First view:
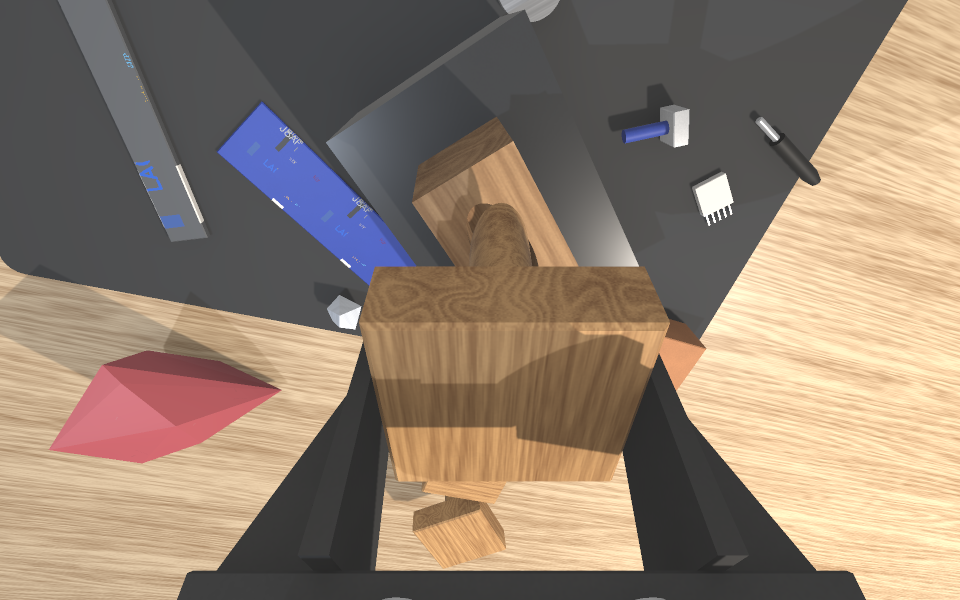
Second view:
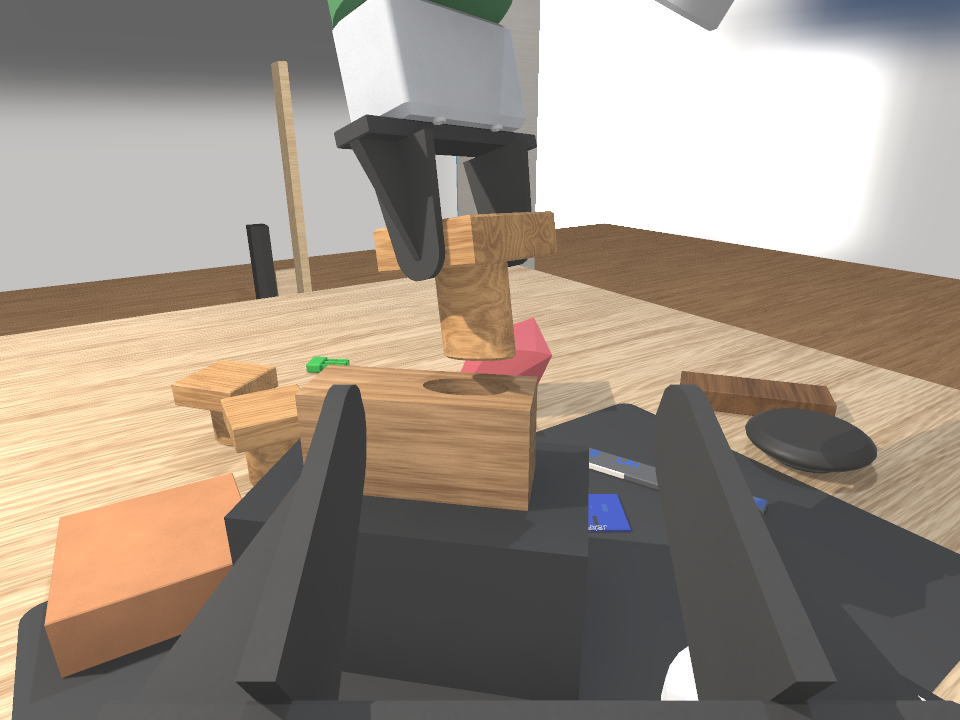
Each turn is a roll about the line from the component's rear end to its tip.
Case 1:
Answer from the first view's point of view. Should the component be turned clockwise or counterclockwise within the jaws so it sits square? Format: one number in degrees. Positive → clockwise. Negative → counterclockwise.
0
